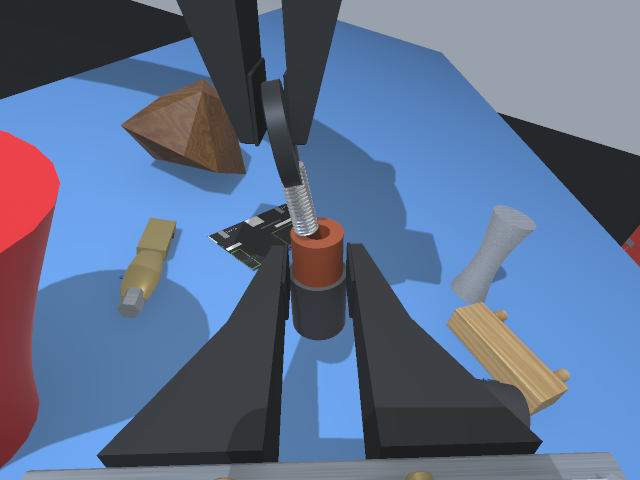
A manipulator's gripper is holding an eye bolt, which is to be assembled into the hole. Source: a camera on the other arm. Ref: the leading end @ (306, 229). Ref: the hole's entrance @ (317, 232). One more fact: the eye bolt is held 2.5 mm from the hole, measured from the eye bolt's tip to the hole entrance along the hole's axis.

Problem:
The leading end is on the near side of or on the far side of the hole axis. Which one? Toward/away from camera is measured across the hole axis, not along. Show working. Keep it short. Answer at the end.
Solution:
Leading end at (306, 229), hole at (317, 232)
Gap along the axis ≈ 2.5 mm
Pushed straight in, it lands at (306, 235)
Its miss has a component of 3.4 px to the near side
Scale that way ≈ 1.81 px/mm
Offset = 3.4 / 1.81 = 1.9 mm
So: Near side

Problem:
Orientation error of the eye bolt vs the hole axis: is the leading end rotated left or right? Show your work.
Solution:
Leading end at (306, 229)
30 mm back along its center line: (284, 140)
If it were straight, that would be at (302, 140)
The difference has a component of 18.6 px left
At about 3.65 px/mm, that's 18.6 / 3.65 = 5.1 mm
Its tail end leans asin(5.1 / 30) = 10° that way, so its leading end points right
So: Right
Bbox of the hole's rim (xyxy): [304, 224, 330, 239]
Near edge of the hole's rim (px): (317, 239)
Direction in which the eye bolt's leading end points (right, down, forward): [0.18, 0.81, 0.56]
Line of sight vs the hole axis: 54°
